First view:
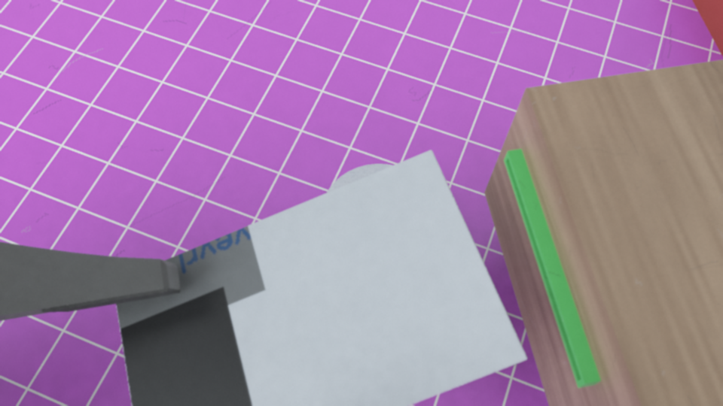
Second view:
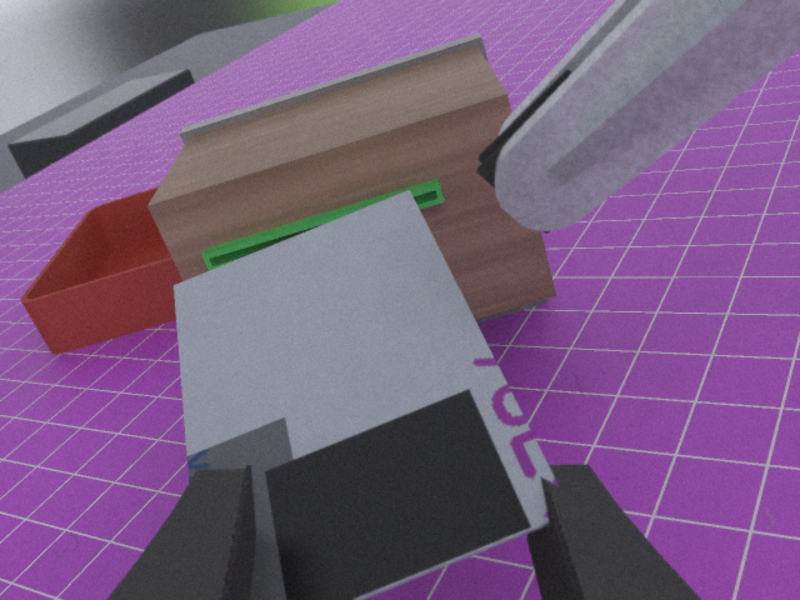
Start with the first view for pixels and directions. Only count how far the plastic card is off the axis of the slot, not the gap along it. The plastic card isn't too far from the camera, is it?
No, it isn't.

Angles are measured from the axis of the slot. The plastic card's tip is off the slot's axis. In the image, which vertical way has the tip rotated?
Up

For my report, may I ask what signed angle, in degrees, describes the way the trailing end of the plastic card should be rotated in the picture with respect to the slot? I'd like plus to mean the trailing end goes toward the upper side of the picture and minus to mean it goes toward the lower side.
+12°

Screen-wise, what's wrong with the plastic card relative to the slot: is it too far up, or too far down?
It's too far up on the screen.

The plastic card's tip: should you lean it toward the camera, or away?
away

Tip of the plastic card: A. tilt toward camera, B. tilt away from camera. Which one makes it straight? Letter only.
B

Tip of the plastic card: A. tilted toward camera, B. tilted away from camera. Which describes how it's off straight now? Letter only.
A
